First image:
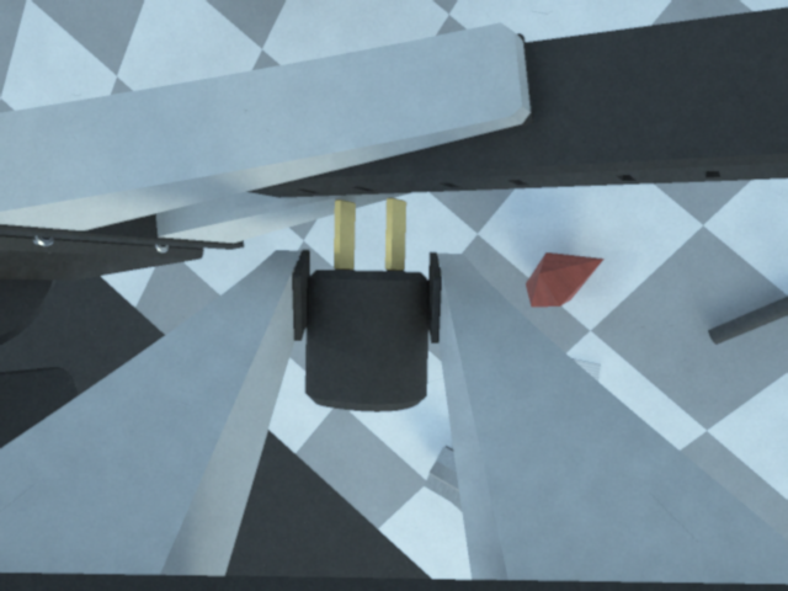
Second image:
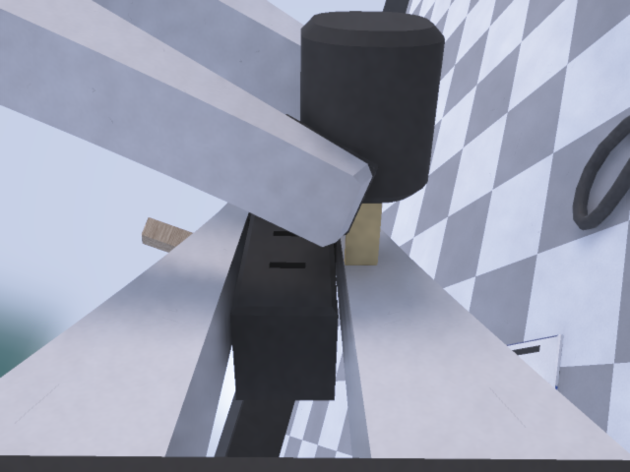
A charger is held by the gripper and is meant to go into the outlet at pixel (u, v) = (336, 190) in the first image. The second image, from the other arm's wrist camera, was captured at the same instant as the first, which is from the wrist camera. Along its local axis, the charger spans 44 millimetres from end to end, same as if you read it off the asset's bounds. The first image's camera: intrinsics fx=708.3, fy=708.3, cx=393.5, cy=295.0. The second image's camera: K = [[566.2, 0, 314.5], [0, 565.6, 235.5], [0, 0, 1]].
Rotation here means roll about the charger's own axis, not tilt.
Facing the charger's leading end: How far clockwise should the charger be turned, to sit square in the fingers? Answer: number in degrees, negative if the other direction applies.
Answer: -29
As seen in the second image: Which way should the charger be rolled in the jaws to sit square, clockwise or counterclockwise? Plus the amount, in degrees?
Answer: Clockwise, 29°
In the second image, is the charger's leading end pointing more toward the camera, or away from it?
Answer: Away
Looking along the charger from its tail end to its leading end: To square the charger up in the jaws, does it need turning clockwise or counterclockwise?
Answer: Clockwise
